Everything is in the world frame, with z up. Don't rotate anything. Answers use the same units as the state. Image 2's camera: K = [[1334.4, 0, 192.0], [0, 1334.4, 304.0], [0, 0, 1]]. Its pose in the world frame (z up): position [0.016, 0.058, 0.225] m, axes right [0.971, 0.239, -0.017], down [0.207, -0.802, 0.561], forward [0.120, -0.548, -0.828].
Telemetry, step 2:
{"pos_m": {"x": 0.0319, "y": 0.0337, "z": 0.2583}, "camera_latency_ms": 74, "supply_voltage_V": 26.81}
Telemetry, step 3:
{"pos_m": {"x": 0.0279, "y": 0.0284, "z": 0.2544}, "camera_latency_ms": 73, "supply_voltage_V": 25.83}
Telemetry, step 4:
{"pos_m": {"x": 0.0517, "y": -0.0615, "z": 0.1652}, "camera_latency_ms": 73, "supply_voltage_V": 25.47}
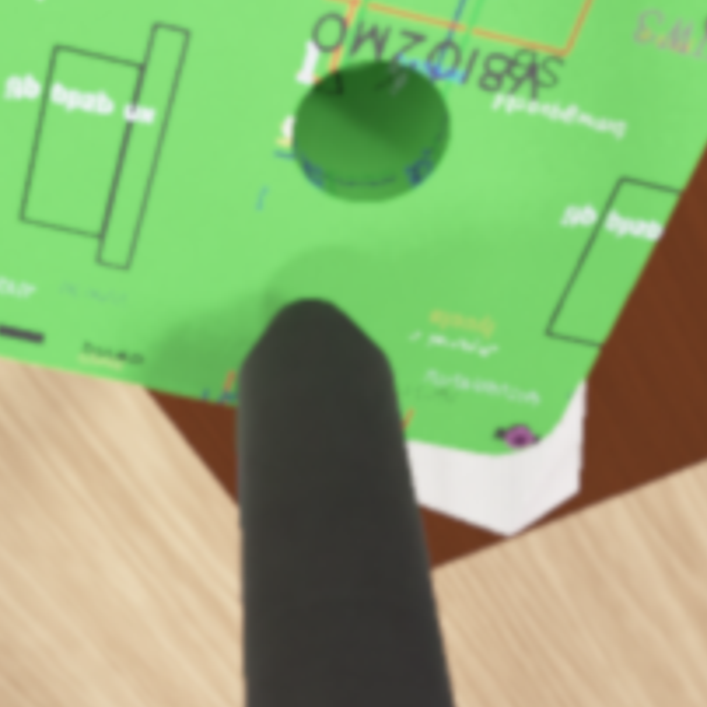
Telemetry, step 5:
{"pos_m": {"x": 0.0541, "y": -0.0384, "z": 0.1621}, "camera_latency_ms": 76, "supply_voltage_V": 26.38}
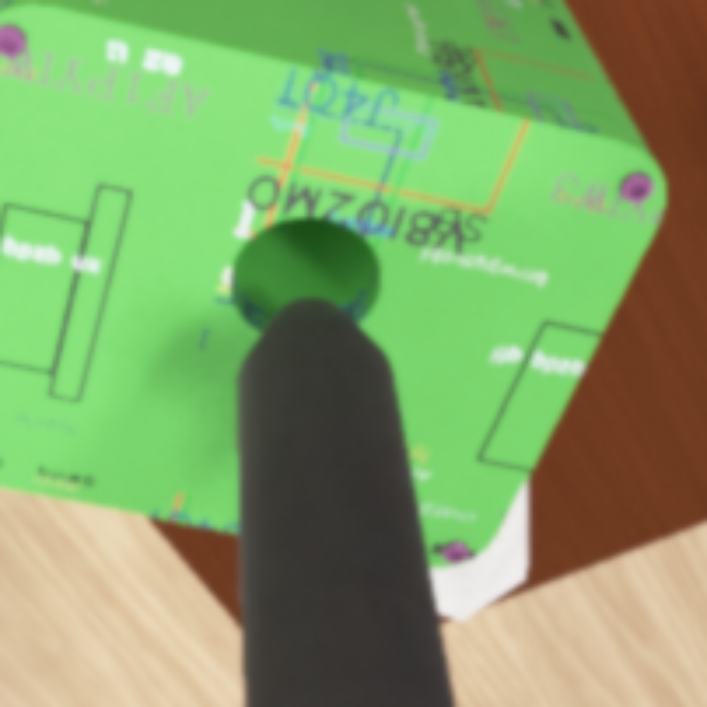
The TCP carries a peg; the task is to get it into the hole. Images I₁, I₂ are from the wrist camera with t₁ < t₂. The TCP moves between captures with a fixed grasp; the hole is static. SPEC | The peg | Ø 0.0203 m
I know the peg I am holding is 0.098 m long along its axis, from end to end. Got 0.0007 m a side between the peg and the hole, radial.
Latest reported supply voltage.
26.38 V
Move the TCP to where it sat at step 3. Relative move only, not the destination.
{"x": -0.0262, "y": 0.0668, "z": 0.0923}
